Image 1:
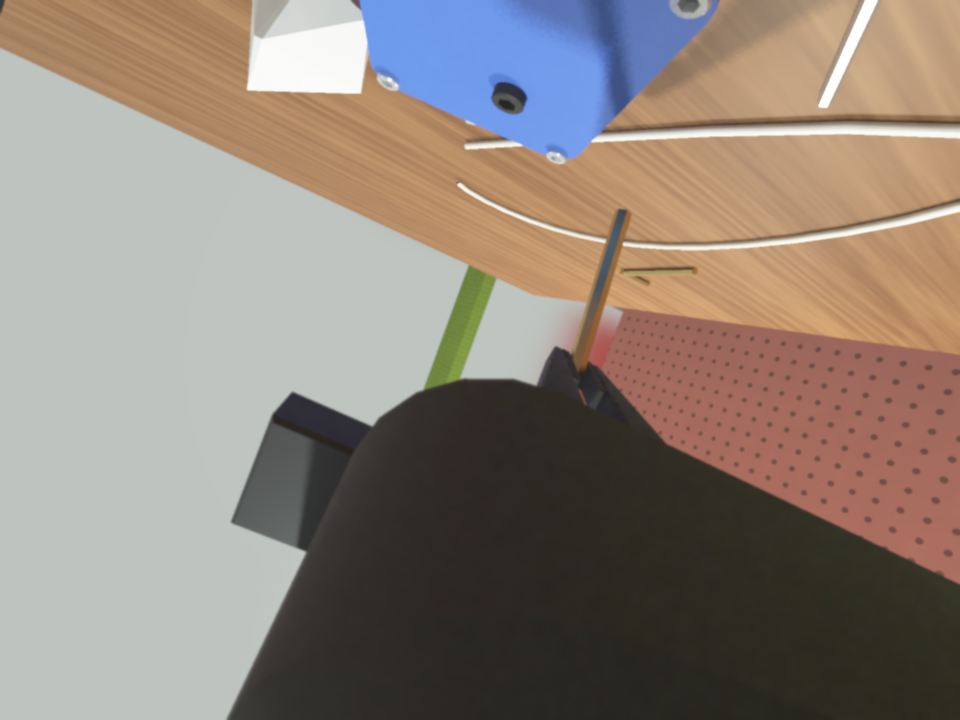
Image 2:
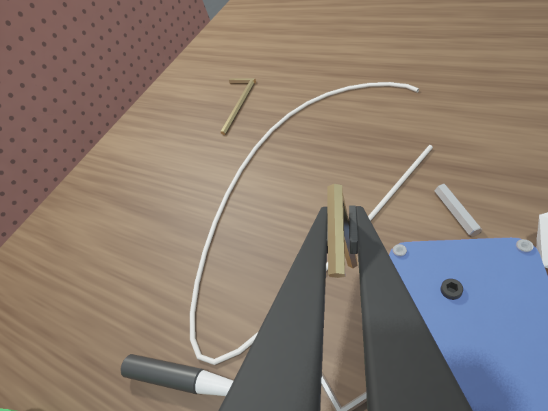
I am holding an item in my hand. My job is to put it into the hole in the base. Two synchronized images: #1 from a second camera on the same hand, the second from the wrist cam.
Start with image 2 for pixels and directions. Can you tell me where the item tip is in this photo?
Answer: (352, 263)
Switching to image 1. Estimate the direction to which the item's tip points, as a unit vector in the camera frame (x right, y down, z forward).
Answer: [0.31, -0.94, 0.15]
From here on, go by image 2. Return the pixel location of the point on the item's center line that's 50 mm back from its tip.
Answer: (342, 221)
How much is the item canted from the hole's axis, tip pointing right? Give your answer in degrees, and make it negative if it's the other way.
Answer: -1
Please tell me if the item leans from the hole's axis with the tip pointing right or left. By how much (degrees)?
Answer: left, 1°
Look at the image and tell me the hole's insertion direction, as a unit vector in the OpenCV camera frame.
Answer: [0.24, 0.58, 0.78]
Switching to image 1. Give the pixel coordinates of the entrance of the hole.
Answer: (506, 105)
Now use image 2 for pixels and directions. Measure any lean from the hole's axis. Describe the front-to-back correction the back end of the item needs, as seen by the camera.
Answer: Leaning away from the camera
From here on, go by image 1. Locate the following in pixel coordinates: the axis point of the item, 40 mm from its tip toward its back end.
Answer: (585, 338)
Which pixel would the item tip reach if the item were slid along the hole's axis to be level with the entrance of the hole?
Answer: (636, 178)
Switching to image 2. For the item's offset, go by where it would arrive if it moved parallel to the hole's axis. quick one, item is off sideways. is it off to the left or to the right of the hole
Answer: to the left
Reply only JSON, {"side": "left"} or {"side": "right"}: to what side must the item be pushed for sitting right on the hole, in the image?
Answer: {"side": "right"}
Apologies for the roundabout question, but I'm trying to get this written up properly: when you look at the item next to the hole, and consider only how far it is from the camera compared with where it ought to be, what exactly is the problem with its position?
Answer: It's too far from the camera
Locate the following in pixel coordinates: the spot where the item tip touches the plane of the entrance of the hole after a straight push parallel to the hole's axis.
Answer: (354, 273)
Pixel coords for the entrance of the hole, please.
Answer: (452, 287)
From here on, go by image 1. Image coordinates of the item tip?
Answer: (623, 212)
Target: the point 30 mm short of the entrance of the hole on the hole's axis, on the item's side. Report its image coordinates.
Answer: (467, 212)
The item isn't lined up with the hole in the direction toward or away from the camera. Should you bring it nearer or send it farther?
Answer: Nearer
